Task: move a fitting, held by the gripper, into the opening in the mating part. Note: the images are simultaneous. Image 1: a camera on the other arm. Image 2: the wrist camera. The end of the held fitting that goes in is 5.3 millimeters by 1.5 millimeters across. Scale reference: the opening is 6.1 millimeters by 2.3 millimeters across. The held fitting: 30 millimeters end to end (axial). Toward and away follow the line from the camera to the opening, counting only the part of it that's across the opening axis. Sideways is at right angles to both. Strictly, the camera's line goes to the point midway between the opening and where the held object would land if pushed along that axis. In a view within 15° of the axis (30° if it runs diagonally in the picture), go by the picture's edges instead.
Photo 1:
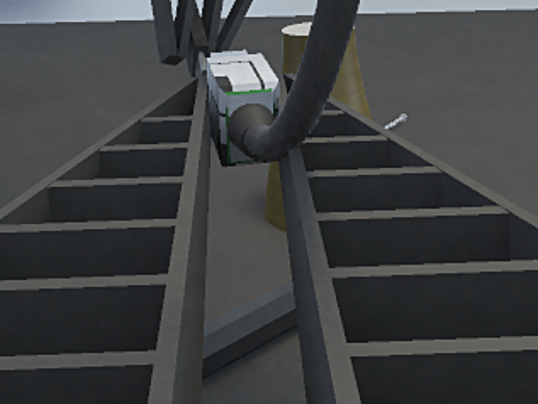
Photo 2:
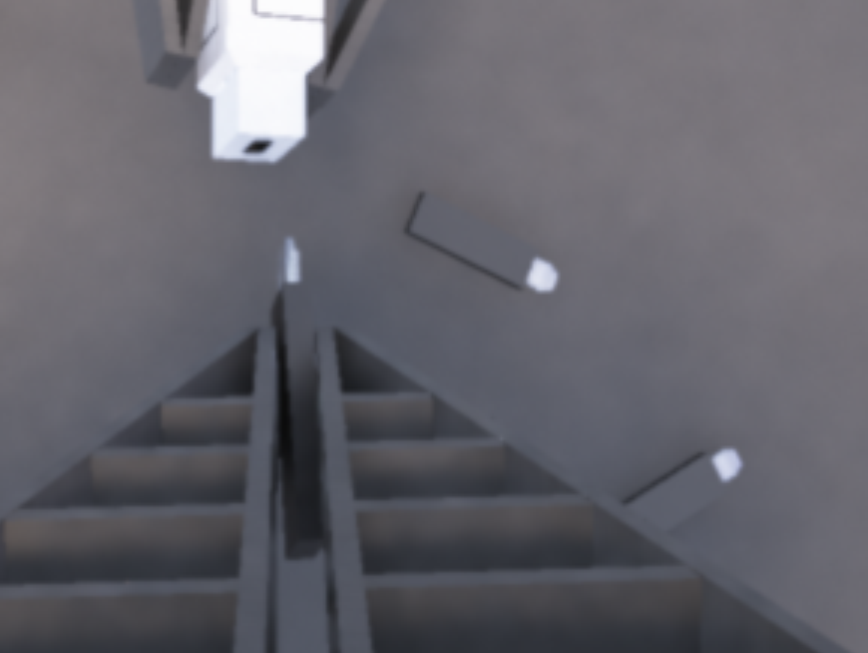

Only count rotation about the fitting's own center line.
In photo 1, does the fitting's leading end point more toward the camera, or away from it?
Toward
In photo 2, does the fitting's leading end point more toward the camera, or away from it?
Away
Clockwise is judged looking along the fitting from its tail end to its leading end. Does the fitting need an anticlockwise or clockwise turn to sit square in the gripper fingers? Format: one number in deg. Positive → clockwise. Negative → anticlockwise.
-10
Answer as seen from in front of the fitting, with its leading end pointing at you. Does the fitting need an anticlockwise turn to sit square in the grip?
No
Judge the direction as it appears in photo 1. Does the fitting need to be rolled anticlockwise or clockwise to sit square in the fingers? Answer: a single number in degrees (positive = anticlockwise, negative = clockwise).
-10
